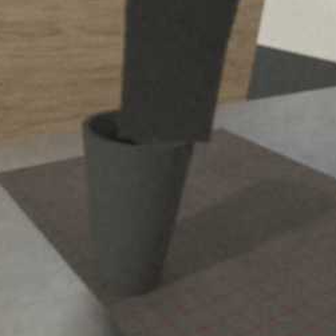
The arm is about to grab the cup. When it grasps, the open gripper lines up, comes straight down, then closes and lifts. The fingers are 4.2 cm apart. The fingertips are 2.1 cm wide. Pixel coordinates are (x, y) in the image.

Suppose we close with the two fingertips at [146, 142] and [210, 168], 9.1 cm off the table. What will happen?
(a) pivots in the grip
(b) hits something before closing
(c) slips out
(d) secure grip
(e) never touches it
d
